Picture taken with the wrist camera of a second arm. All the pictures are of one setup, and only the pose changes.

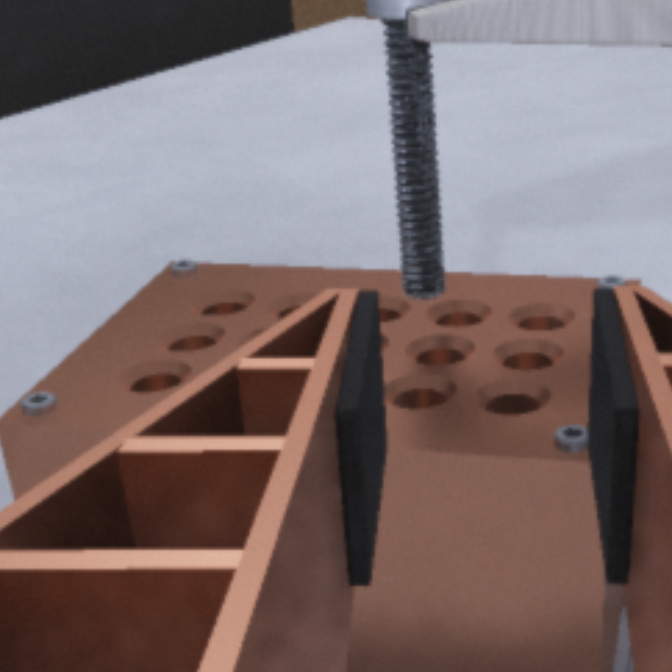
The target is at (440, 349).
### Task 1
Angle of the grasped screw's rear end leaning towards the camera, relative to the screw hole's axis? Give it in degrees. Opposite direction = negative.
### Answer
0

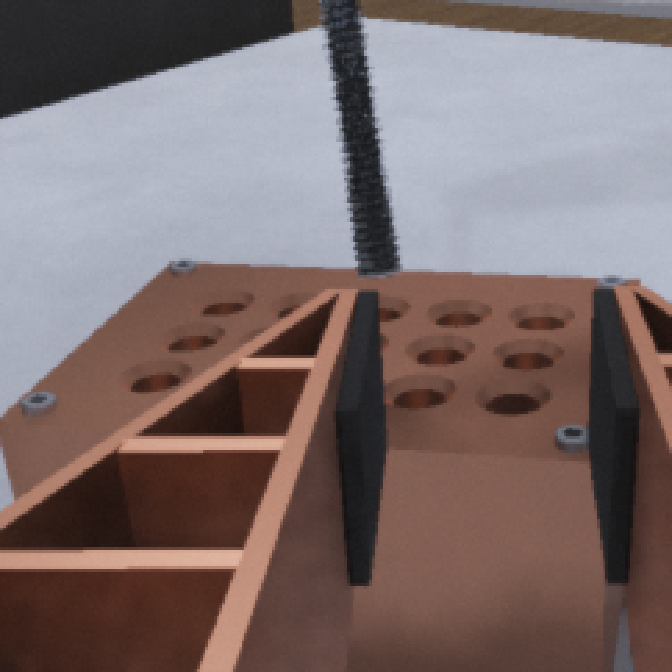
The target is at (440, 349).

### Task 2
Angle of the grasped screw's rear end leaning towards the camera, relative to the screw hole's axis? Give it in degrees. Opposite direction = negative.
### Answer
-13

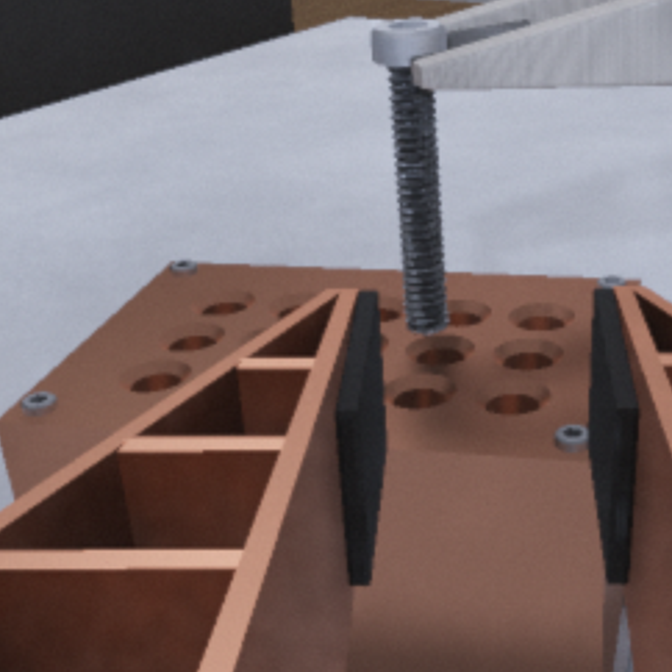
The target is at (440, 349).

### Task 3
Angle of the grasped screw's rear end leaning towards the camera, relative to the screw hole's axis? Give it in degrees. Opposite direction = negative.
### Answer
0
